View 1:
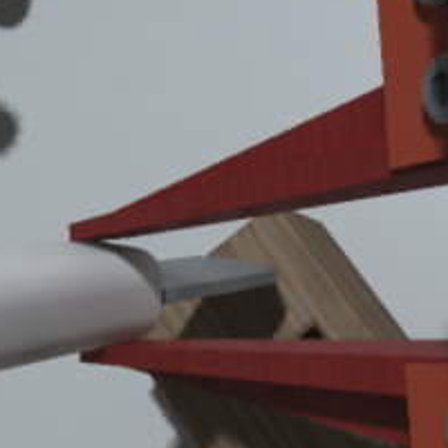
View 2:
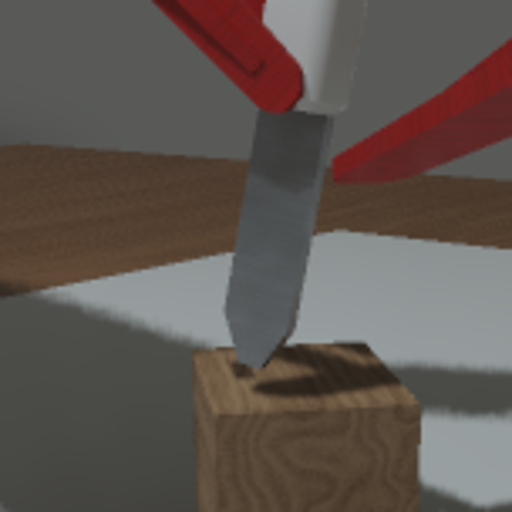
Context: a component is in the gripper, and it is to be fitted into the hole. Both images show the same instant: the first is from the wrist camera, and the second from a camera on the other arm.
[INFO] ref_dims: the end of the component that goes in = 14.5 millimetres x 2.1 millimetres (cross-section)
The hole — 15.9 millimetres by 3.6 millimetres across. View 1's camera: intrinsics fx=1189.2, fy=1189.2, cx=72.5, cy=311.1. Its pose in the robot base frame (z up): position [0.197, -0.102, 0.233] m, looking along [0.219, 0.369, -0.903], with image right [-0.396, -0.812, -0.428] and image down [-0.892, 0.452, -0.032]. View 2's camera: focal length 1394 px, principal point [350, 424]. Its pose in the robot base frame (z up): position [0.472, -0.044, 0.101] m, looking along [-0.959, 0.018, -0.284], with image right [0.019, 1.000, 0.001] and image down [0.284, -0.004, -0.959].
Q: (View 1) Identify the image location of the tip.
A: [257, 265]
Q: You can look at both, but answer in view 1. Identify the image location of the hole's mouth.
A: [333, 369]
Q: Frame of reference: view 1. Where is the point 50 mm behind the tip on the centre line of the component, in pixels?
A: [96, 291]
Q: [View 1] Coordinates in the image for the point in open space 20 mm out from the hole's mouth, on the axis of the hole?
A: [302, 371]
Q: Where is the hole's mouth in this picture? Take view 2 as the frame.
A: [243, 367]
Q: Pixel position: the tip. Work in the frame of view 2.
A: [250, 365]
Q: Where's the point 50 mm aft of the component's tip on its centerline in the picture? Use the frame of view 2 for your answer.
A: [302, 75]
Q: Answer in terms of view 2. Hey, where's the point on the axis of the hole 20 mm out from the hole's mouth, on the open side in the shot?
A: [241, 262]
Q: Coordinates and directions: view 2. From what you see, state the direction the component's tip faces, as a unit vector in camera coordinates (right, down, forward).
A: [-0.19, 0.96, 0.23]
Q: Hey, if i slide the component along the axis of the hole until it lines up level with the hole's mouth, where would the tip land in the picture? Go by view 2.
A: [251, 395]
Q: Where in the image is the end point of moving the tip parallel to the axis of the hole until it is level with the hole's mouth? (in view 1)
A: [266, 267]
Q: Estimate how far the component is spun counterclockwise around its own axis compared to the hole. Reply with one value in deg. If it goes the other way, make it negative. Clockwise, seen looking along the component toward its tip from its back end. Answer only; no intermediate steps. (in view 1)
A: 43
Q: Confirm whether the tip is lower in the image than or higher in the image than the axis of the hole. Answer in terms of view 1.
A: Higher
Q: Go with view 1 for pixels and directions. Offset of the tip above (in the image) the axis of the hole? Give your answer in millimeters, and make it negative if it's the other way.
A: 17.3
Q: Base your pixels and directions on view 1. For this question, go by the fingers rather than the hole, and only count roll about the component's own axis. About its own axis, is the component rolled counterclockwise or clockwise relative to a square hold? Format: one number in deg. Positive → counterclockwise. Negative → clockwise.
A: -14
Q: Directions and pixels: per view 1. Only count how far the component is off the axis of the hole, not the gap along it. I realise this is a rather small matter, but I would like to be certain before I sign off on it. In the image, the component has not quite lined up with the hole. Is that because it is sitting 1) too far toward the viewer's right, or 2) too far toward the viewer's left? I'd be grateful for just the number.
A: 2
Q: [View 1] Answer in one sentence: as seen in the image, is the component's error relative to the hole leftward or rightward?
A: Its error is leftward.
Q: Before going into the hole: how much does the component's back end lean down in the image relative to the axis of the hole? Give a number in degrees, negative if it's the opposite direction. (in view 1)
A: 7
